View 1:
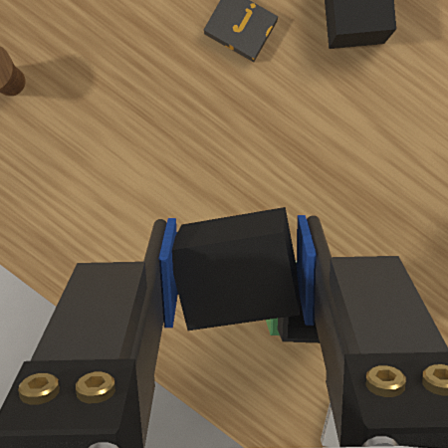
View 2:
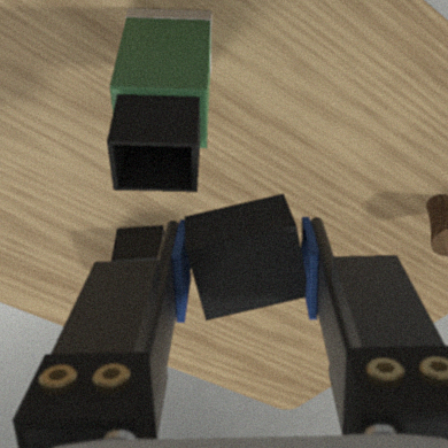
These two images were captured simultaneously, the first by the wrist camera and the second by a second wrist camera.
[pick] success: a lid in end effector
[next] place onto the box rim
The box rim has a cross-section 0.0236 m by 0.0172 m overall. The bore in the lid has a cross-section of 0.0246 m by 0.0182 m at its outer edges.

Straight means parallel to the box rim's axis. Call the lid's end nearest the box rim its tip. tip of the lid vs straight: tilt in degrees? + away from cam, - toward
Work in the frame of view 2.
+19°
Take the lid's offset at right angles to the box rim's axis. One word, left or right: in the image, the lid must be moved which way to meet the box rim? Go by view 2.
left
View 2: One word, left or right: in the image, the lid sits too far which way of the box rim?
right
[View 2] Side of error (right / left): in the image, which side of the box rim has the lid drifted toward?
Right
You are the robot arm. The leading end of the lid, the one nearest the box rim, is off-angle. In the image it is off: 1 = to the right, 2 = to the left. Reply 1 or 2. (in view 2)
2
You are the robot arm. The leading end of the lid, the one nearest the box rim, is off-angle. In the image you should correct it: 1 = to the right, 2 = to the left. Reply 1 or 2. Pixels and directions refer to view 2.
1
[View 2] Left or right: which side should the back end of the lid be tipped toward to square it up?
Left
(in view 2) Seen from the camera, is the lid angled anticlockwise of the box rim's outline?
Yes
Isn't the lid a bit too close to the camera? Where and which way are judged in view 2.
No
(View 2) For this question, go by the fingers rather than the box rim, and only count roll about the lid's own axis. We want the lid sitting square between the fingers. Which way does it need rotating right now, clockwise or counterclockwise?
It needs rotating clockwise, by 10°.
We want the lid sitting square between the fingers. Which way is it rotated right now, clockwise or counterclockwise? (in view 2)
Right now it's rotated counterclockwise, by 10°.
